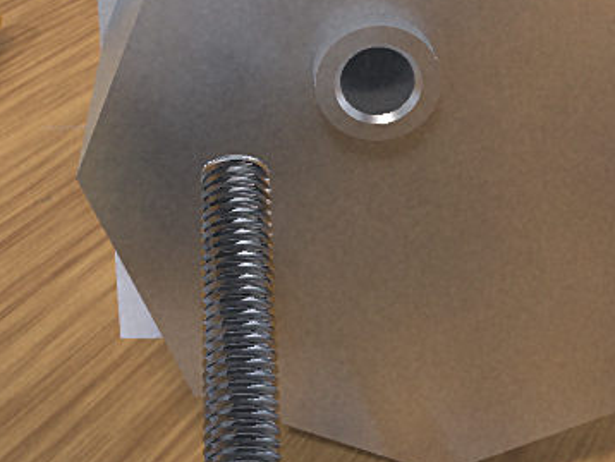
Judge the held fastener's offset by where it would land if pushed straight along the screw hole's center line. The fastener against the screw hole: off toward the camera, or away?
away
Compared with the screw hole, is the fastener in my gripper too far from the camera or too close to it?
It's too far from the camera.
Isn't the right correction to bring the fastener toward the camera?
Yes
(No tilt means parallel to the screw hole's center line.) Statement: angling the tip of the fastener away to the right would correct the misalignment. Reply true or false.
false
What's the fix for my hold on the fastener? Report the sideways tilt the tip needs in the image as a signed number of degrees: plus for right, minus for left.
-3.8°
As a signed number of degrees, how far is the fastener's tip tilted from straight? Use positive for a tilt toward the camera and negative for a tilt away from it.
+30.1°
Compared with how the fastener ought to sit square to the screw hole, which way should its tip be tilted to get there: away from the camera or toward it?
Away from the camera
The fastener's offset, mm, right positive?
-18 mm
